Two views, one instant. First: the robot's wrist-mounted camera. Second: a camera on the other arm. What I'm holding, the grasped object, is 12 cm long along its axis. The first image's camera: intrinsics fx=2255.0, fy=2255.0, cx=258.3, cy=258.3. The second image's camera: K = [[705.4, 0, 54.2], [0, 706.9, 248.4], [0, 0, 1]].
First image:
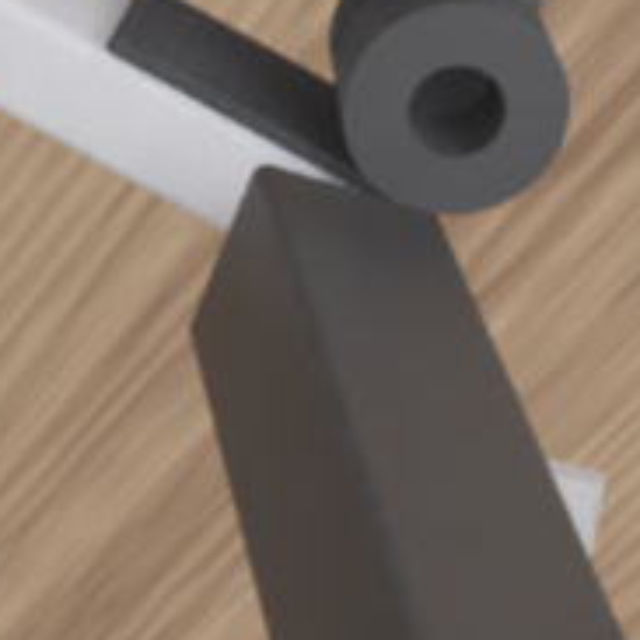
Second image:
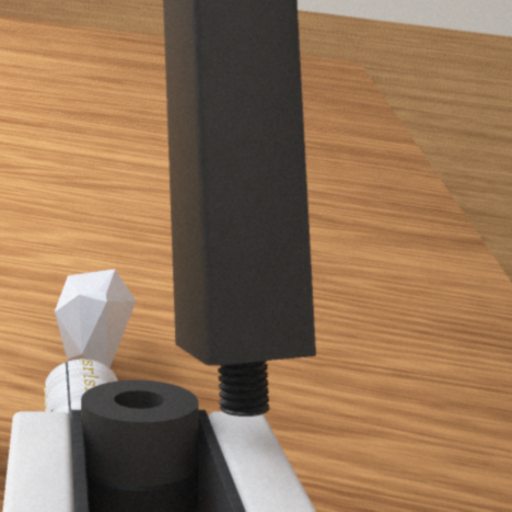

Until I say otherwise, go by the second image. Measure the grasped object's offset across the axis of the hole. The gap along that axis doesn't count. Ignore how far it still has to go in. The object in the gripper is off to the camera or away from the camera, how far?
To the camera, 4.8 mm.
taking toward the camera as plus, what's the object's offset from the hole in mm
+4.8 mm
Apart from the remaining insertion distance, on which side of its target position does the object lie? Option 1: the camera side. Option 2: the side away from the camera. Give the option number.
1
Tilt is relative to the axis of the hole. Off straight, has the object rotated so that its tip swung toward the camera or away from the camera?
Toward the camera
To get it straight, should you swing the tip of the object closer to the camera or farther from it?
farther
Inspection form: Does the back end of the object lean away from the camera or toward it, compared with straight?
The back end leans 4° away from the camera.
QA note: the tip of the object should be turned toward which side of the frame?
Left
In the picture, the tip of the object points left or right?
right
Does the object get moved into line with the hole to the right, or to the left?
left
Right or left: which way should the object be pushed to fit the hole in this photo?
It should be pushed to the left.
